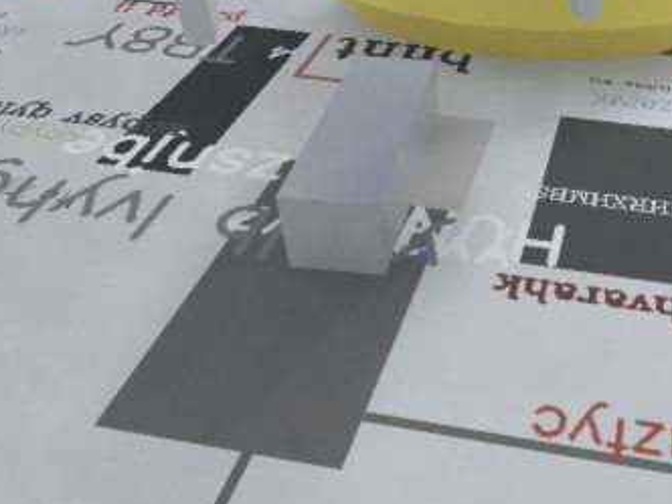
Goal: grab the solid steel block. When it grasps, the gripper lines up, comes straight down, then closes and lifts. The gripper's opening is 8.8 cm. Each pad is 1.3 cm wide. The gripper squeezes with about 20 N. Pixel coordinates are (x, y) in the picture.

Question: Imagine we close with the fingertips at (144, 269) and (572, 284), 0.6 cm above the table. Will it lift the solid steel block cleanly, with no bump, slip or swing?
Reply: No.
